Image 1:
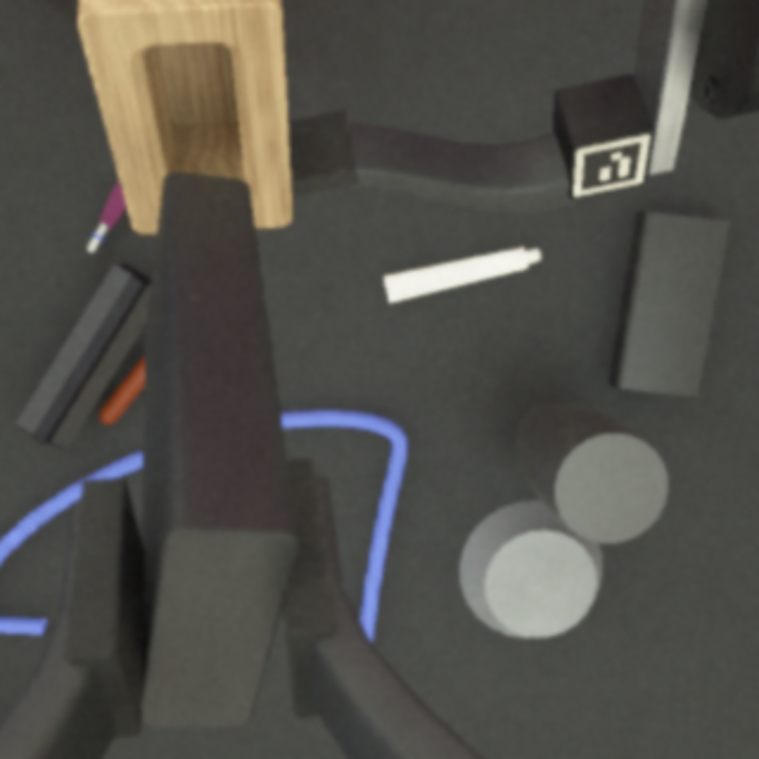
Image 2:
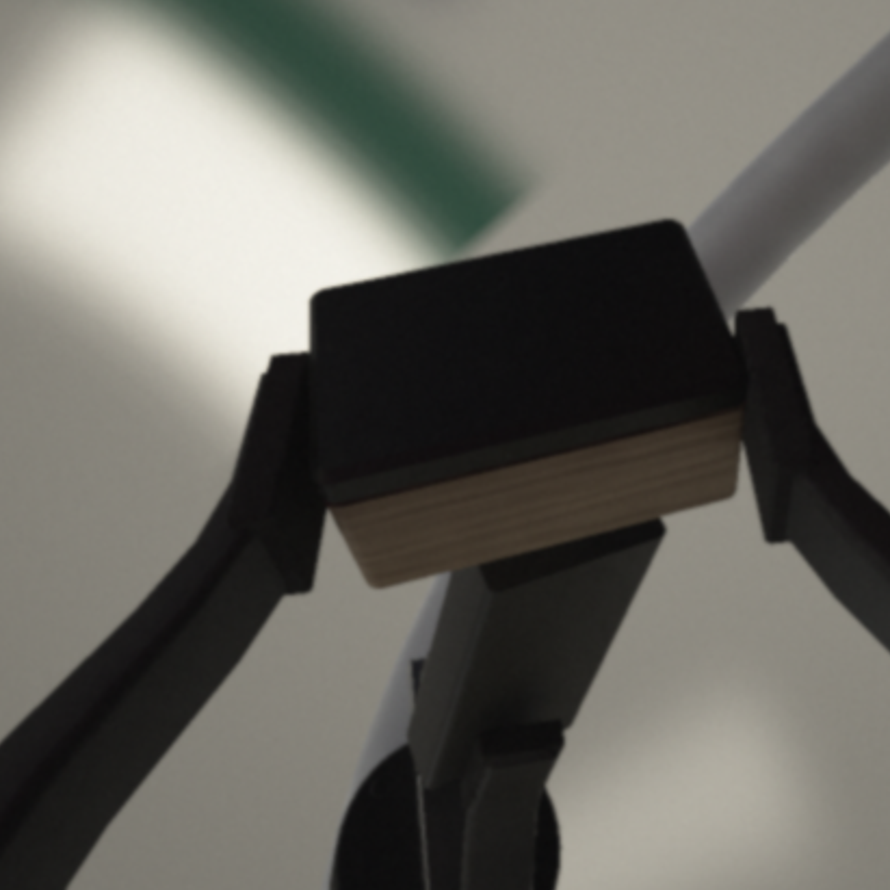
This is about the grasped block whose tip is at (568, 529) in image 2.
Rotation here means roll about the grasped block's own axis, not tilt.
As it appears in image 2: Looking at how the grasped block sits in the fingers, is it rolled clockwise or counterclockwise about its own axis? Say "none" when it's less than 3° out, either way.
Counterclockwise
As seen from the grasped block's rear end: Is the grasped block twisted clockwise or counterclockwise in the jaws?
Clockwise
